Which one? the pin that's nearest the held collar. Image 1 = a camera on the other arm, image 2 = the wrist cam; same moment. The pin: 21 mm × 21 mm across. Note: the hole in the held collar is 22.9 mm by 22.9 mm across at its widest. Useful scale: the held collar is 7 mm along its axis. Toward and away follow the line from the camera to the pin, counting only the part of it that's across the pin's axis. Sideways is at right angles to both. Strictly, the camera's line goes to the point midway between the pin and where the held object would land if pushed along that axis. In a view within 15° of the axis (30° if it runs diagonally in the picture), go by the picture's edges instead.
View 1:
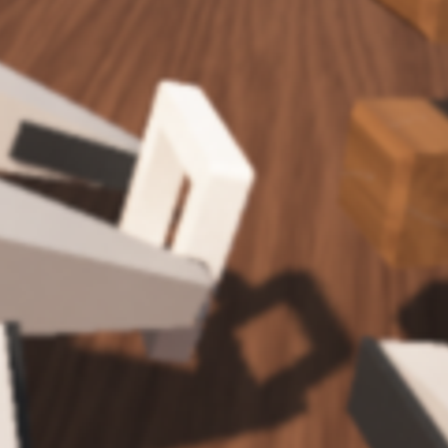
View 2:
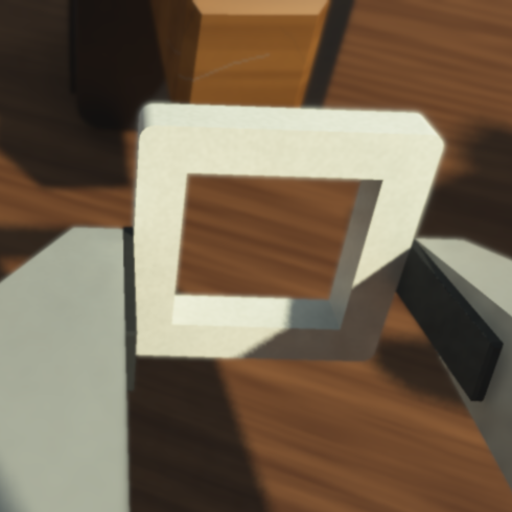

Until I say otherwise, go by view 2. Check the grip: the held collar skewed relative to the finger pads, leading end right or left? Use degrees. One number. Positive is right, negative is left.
0
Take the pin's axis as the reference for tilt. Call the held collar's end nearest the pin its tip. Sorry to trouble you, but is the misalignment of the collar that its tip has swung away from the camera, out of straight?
Yes
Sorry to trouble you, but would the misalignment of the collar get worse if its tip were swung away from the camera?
Yes
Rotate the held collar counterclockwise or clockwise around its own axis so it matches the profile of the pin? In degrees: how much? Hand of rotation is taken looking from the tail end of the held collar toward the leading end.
0 degrees
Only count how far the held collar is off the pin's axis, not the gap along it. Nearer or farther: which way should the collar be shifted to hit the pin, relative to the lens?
Nearer
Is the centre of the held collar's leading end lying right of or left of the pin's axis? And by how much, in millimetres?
Left, 5.2 mm
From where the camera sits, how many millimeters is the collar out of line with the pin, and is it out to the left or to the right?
5.2 mm, to the left
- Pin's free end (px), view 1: (365, 182)
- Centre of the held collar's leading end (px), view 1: (194, 220)
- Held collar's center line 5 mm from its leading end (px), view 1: (166, 216)
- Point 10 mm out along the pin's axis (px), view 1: (311, 185)
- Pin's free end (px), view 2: (249, 67)
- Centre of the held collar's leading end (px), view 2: (261, 229)
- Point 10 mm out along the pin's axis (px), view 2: (262, 105)
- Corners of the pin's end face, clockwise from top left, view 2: (202, 14), (318, 14), (291, 113), (188, 114)
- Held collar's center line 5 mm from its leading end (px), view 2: (267, 250)
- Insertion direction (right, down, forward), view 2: [-0.06, -0.75, 0.66]
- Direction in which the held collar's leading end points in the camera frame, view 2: [0.01, -0.60, 0.80]
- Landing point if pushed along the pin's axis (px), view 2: (225, 103)
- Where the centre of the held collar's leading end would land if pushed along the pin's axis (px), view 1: (352, 209)
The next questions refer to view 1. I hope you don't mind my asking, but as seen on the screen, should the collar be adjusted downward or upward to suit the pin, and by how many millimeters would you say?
Upward, 4.4 mm
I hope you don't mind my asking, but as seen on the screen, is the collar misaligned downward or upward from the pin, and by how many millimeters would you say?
Downward, 4.4 mm
